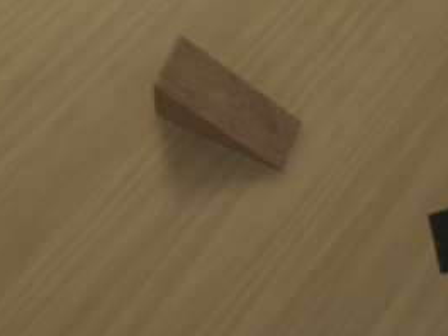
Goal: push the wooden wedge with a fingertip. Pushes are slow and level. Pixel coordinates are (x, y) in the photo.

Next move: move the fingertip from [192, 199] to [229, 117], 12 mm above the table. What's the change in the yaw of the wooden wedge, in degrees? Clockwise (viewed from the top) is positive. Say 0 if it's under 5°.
-30
